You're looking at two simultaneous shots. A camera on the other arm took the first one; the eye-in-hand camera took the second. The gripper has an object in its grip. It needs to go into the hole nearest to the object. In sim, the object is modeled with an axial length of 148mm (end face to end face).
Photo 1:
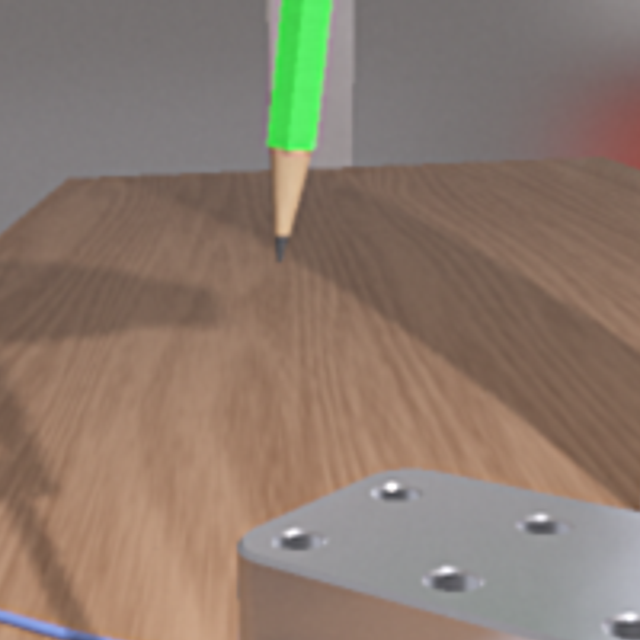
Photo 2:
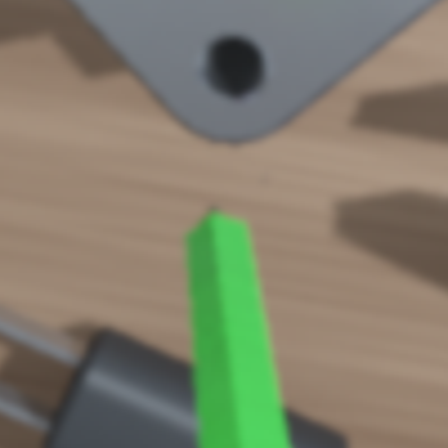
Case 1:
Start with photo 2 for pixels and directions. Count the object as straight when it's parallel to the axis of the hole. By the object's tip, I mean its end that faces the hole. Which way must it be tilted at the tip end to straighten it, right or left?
right
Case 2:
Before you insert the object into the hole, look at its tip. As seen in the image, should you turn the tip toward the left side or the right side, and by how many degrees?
The right side, 5 degrees
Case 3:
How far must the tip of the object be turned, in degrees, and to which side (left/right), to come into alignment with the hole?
5 degrees, right
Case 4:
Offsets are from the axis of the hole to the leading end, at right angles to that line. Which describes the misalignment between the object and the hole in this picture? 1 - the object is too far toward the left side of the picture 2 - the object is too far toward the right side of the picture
2
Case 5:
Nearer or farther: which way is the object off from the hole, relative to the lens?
Farther
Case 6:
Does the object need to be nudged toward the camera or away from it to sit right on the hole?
Toward it
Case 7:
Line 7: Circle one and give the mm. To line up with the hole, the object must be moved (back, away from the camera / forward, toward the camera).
Forward, toward the camera, 2.8 mm
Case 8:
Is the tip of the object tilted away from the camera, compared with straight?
Yes
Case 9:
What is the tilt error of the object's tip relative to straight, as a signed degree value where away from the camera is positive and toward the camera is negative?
+7°
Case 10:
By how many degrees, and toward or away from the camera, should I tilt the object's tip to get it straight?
7 degrees, toward the camera.
